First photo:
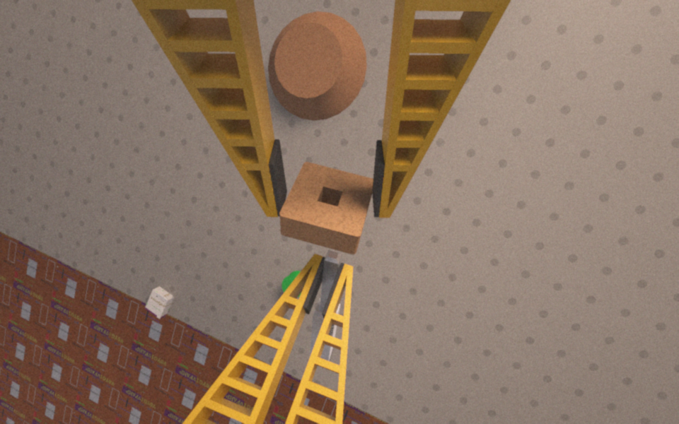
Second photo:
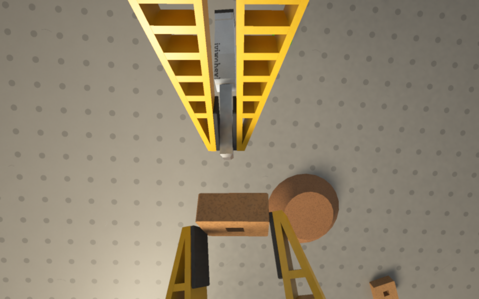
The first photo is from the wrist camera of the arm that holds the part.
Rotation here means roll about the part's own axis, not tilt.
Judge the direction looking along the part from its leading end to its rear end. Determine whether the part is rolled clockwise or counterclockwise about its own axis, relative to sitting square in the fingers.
Counterclockwise

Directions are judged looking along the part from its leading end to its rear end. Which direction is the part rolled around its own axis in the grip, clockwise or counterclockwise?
Counterclockwise

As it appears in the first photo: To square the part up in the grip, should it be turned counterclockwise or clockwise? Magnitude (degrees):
14 degrees counterclockwise

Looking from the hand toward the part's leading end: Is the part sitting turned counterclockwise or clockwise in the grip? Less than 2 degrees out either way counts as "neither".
Clockwise
